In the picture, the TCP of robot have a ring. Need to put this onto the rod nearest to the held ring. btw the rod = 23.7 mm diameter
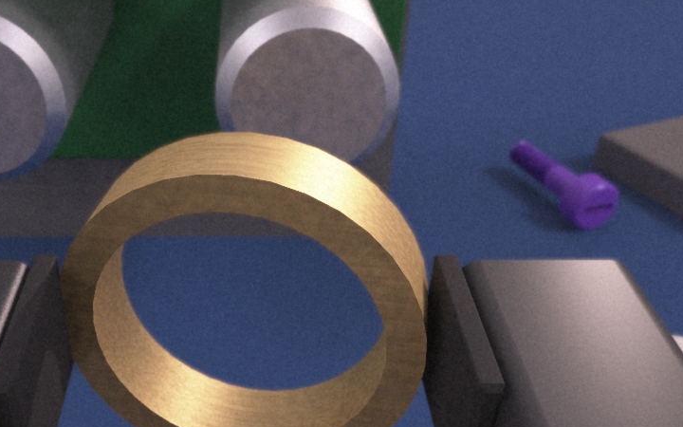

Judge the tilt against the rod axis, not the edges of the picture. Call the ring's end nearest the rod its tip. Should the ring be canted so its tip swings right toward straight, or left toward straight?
Left
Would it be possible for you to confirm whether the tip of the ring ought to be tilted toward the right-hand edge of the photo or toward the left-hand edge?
It ought to be tilted toward the left-hand edge.
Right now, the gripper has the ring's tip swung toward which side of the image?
Right
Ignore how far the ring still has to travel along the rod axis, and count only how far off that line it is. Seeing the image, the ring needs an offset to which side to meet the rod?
The right
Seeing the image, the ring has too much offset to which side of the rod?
The left
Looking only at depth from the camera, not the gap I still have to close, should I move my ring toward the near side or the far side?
Toward the near side.
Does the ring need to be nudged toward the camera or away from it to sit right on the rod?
Toward it
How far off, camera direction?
1.2 mm too far from the camera.
